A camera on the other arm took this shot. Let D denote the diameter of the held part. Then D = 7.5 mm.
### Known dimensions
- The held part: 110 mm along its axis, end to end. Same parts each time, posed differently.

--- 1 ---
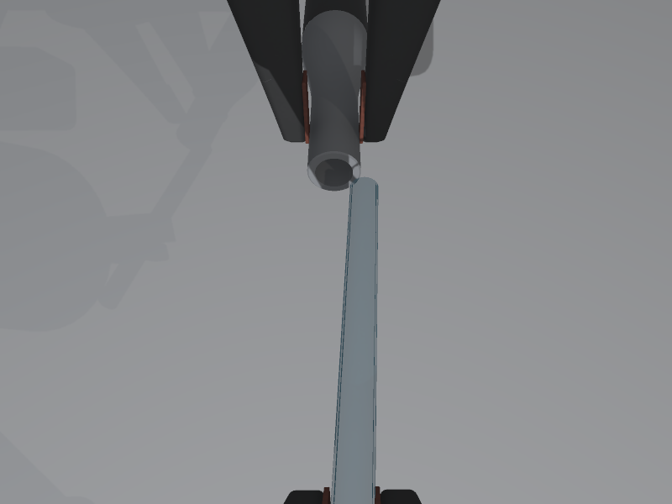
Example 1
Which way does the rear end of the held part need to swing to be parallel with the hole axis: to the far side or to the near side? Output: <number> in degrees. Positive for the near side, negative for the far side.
0

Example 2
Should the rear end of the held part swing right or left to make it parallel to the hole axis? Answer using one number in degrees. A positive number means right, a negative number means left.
3

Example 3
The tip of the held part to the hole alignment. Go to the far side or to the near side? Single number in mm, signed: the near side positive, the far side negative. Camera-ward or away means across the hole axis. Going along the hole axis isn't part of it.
-0.2

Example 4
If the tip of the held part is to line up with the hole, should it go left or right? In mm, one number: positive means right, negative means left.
-8.1
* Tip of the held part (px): (364, 187)
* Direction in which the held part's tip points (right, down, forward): [0.06, -0.81, 0.59]

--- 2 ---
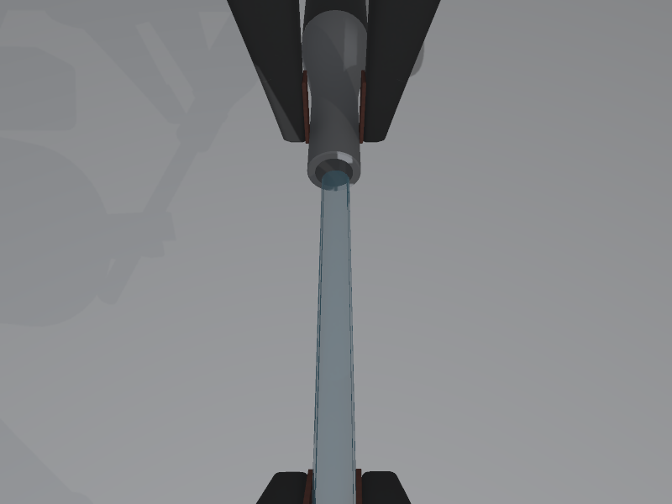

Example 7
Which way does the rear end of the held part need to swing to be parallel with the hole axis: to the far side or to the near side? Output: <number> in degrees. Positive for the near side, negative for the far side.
0

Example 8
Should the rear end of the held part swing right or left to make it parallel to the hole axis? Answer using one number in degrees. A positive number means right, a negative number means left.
0

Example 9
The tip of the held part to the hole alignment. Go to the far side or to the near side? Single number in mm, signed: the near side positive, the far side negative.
0.0

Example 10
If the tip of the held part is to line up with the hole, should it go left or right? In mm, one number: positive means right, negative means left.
-0.4
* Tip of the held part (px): (335, 180)
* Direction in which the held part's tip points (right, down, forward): [0.00, -0.80, 0.59]

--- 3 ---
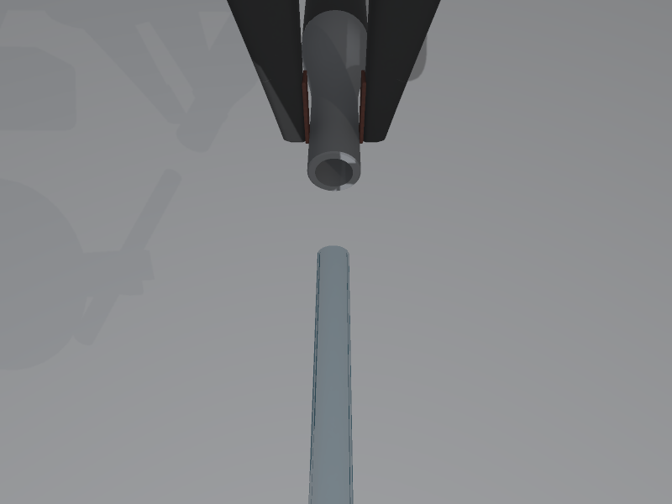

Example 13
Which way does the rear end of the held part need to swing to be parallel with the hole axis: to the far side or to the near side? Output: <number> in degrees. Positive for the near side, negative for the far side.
0

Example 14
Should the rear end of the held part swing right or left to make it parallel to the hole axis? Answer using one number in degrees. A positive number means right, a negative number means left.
0

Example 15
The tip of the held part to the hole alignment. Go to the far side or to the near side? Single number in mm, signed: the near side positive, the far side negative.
0.0

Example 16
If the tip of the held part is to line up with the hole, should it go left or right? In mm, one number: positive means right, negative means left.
0.0
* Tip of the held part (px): (333, 255)
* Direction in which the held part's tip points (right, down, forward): [0.00, -0.80, 0.59]

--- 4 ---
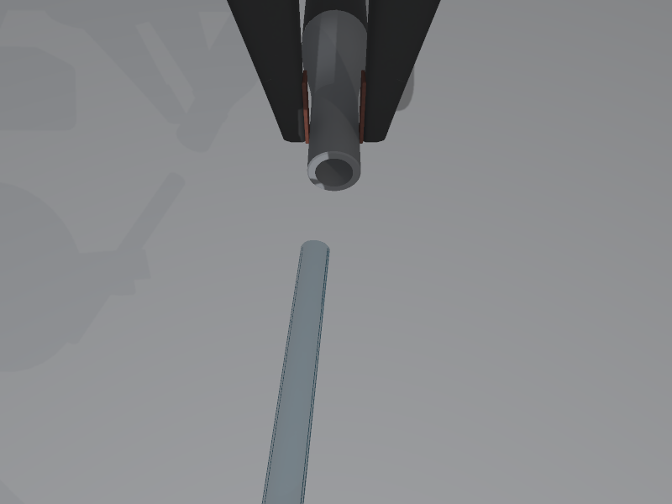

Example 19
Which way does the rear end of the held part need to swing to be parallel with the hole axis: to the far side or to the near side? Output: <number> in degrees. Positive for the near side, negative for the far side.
-1

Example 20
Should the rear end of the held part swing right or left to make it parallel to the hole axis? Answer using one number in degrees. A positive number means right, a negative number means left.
4

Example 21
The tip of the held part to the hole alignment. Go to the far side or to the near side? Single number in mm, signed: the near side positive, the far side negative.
7.4

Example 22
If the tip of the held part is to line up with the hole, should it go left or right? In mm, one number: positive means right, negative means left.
4.5
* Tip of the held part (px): (315, 249)
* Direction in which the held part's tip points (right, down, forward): [0.07, -0.79, 0.61]

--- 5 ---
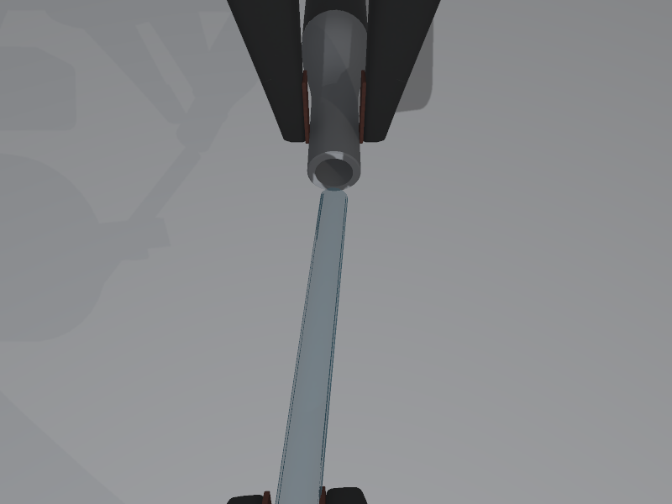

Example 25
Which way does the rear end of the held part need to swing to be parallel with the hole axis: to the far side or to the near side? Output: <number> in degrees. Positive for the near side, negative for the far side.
-3

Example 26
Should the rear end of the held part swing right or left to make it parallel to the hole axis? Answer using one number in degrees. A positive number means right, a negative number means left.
4

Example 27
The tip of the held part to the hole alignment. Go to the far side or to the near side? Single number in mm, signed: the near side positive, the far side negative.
3.4

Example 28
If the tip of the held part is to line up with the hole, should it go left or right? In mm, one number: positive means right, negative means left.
-0.1
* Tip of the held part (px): (334, 198)
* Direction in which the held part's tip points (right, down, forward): [0.08, -0.77, 0.64]

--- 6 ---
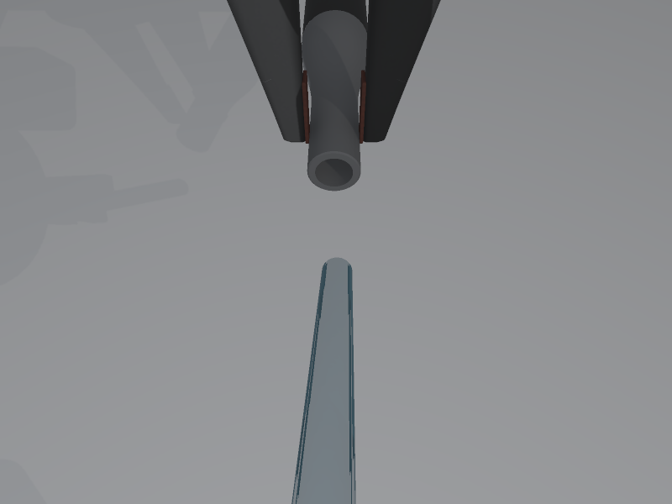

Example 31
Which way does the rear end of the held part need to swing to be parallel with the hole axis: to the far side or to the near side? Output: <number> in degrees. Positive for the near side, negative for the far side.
-30

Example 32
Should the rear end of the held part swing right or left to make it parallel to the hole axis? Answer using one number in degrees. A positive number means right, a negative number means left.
2

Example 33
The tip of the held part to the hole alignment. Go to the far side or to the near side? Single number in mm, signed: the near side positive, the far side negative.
5.7

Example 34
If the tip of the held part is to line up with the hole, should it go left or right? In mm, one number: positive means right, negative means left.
-1.0
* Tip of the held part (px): (337, 271)
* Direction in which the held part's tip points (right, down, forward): [0.03, -0.39, 0.92]

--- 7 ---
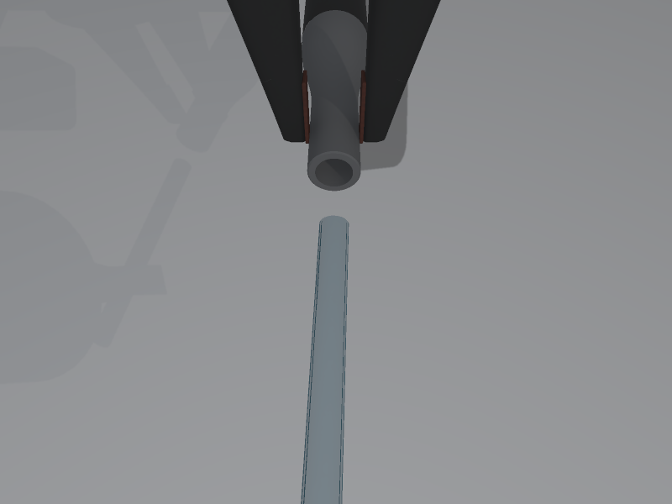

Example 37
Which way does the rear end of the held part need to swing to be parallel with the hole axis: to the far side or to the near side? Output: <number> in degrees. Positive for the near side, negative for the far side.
5

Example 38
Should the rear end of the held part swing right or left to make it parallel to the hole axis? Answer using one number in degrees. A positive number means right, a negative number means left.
2

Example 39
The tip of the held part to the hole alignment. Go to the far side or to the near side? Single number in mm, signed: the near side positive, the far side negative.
1.6

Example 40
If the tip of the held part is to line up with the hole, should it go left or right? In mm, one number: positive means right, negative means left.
-0.1
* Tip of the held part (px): (334, 224)
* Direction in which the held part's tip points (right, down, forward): [0.03, -0.85, 0.52]

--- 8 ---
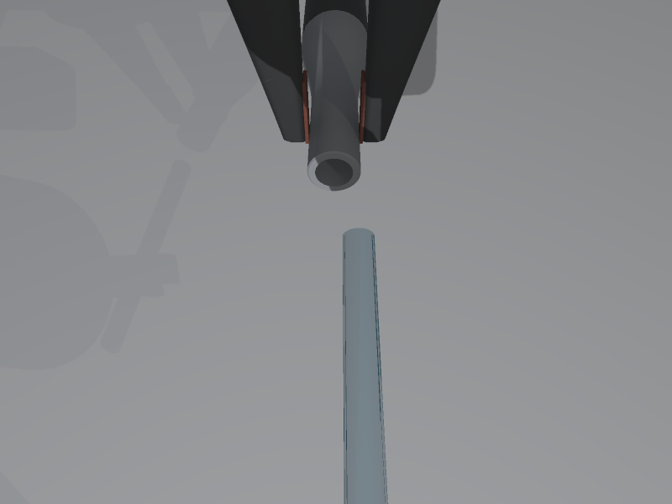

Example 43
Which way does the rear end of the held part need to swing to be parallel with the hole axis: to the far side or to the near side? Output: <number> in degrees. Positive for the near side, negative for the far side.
6

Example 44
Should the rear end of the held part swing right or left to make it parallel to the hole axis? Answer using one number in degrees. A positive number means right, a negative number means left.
0

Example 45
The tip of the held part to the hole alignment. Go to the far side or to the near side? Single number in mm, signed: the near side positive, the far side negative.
-3.4

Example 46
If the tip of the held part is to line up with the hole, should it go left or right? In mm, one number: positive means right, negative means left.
-6.0
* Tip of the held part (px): (358, 236)
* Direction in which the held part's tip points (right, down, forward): [0.00, -0.86, 0.51]
